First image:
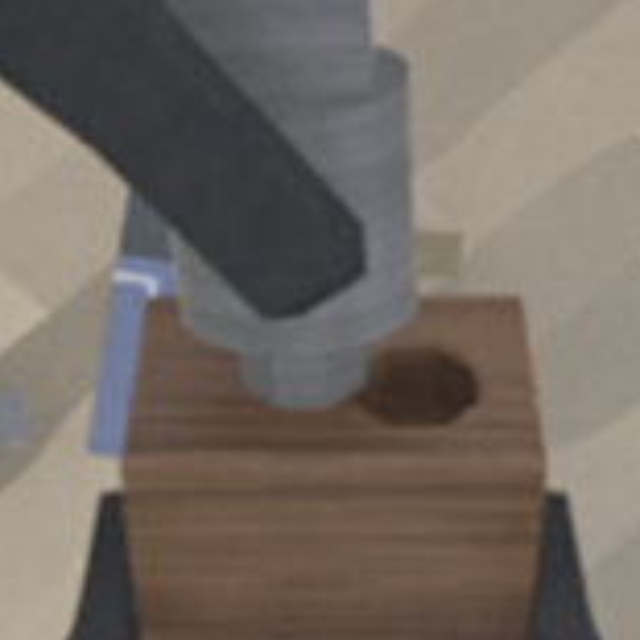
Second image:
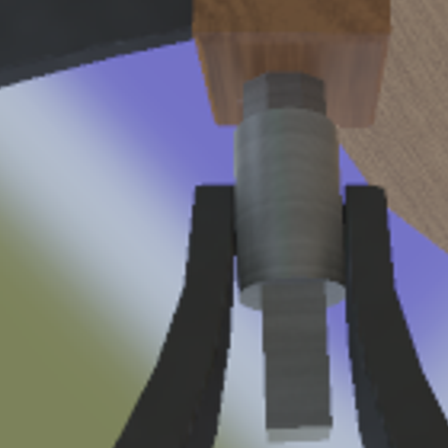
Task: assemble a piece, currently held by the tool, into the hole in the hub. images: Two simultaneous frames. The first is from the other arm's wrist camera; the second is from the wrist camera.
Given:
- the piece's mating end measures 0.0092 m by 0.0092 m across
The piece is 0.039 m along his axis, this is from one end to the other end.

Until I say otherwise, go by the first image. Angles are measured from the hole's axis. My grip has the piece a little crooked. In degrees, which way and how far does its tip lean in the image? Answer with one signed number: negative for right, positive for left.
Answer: -4°
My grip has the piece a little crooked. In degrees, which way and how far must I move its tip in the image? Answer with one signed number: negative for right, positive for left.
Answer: 4°
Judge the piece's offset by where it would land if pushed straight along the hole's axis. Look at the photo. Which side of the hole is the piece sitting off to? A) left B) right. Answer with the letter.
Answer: A
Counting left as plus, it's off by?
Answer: 8.3 mm
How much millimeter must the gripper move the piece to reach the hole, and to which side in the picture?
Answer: 8.3 mm to the right
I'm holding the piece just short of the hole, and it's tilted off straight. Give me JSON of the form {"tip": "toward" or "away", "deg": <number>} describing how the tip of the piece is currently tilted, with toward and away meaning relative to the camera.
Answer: {"tip": "toward", "deg": 3}
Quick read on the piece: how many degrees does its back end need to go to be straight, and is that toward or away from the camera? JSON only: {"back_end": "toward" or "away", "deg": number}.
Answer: {"back_end": "toward", "deg": 3}
